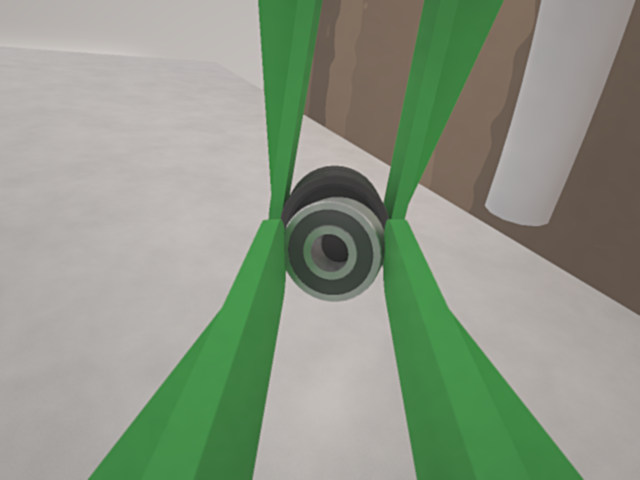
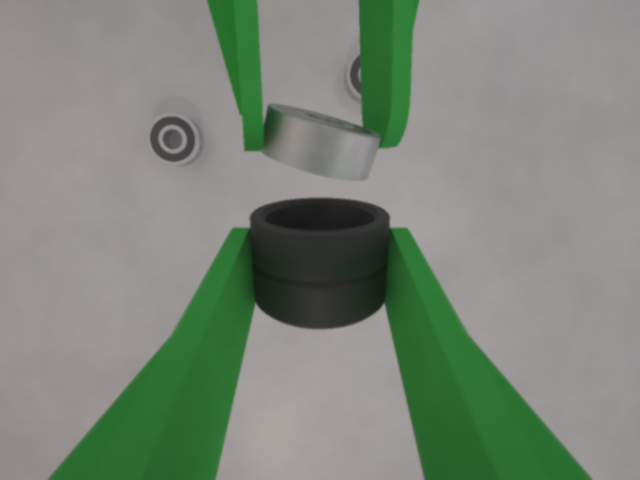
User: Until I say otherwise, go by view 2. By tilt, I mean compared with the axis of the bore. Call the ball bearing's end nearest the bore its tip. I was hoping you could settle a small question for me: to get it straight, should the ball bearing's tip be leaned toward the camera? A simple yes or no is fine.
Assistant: Yes

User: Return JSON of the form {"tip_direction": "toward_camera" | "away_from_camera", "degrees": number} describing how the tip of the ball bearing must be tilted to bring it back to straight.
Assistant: {"tip_direction": "toward_camera", "degrees": 3}

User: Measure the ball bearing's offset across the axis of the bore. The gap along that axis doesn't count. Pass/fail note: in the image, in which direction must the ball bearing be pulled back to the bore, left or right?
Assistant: Right

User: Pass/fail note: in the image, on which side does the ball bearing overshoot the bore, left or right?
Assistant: Left

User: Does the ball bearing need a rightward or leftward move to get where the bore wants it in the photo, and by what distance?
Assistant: Rightward, 1 mm

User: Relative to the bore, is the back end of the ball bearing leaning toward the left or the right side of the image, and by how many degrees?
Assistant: Toward the right side, 15 degrees

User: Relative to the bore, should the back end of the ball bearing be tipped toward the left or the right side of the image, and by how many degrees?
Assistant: Toward the left side, 15 degrees

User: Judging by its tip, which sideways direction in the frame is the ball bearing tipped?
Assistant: Left
